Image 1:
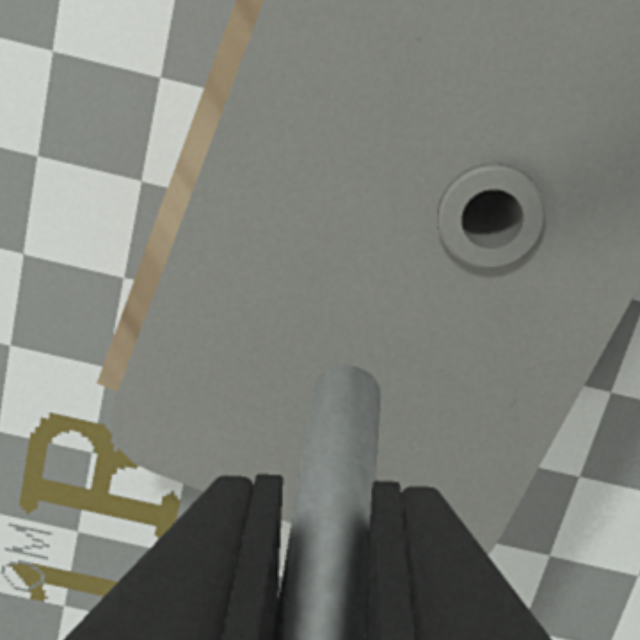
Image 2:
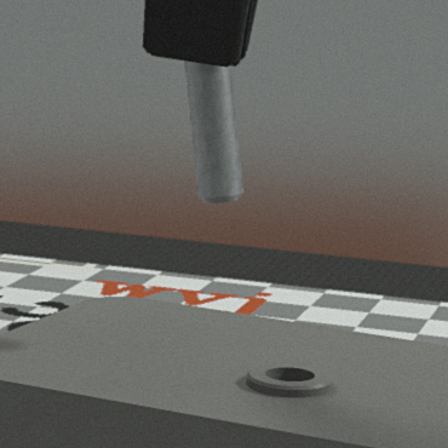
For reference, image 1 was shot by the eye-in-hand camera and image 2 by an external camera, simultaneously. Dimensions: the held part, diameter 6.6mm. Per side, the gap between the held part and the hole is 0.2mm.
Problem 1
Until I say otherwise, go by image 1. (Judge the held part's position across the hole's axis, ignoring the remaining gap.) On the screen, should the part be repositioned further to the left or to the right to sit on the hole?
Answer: It should be repositioned further to the right.
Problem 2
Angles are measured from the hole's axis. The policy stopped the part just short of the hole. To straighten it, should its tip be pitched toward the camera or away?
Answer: Its tip should be pitched away from the camera.
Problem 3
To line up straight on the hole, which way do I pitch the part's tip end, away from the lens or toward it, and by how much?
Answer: Away from the lens, 8°
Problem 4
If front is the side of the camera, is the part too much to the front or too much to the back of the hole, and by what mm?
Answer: Too much to the back, 8.1 mm.
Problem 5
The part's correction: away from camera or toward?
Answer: Toward the camera.
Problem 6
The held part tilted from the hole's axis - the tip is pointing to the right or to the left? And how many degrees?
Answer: right, 5°
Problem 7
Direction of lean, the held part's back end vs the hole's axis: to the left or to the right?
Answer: left
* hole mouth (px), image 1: (492, 219)
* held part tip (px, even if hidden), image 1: (347, 388)
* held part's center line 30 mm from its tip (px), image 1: (321, 618)
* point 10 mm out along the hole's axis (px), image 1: (503, 245)
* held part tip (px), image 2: (221, 200)
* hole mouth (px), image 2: (290, 374)
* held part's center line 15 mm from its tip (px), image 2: (211, 98)
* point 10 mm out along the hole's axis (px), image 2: (293, 304)
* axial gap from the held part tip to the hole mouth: 2.09 cm
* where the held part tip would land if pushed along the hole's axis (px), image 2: (214, 340)
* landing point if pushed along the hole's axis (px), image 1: (349, 311)
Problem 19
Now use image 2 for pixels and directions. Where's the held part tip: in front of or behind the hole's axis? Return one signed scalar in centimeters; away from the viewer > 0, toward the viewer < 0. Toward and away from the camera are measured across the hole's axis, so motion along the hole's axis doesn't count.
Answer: 1.62
